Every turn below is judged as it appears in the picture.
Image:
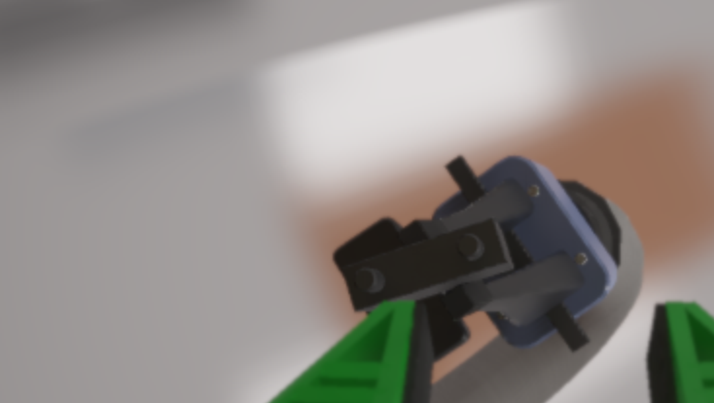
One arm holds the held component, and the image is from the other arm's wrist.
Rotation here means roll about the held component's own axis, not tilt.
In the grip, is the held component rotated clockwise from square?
Yes
